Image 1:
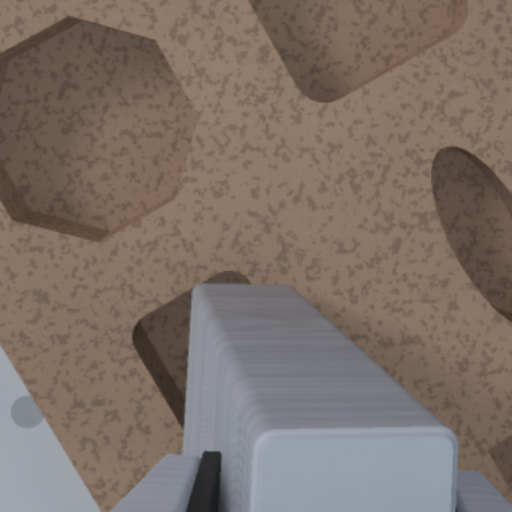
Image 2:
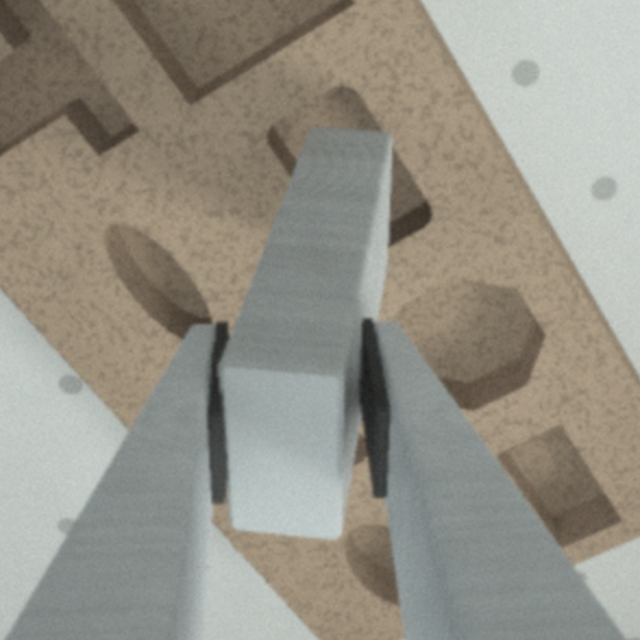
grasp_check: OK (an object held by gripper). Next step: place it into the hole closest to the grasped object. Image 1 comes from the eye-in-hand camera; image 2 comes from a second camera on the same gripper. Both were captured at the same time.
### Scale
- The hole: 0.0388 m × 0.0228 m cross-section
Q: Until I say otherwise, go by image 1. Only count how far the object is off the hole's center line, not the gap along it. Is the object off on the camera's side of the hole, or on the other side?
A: the camera's side

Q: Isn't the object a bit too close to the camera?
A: Yes

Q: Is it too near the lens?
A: Yes

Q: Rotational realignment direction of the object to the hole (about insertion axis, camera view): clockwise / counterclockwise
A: counterclockwise

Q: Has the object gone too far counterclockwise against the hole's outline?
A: No

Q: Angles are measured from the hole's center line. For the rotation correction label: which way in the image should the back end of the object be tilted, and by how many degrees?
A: Left, 7°

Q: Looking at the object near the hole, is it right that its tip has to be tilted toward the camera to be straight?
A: Yes

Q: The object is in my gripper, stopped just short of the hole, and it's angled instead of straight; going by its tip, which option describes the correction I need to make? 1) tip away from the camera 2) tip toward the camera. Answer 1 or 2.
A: 2

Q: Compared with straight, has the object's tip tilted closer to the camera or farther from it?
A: Farther from the camera.
